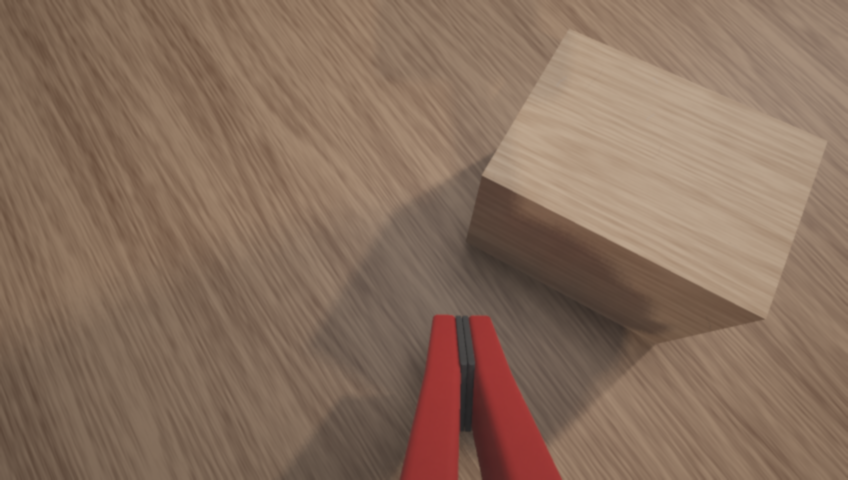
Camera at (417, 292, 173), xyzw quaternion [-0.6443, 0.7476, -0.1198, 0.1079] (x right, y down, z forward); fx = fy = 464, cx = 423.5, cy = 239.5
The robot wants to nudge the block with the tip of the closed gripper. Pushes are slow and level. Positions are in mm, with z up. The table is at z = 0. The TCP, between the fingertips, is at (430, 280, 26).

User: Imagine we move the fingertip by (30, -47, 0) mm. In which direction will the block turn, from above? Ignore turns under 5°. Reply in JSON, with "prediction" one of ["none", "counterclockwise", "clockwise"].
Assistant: {"prediction": "none"}
